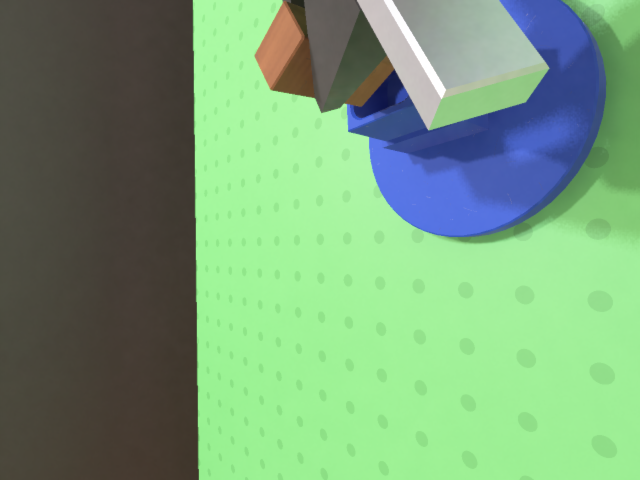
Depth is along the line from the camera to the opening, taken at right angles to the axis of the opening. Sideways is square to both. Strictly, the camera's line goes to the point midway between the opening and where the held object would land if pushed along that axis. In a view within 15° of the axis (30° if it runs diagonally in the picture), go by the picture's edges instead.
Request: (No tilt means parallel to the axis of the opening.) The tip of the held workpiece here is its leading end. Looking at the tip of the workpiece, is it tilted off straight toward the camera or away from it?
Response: Away
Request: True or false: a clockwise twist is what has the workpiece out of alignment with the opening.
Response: False
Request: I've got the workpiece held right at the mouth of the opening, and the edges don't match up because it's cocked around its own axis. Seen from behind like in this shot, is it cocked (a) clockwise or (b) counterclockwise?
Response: b
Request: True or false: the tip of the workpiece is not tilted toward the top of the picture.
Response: False
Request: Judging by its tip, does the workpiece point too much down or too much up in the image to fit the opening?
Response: up
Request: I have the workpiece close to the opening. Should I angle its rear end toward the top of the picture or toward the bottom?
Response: Top
